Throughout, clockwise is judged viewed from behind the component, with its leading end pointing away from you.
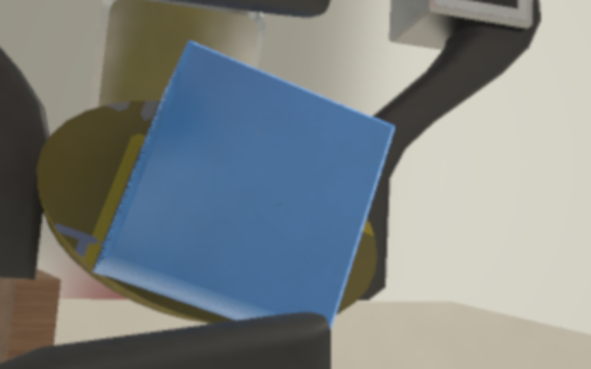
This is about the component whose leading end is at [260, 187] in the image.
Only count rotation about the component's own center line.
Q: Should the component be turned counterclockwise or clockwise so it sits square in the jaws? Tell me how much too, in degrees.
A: 15° clockwise

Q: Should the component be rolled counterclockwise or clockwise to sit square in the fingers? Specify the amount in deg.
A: 15° clockwise
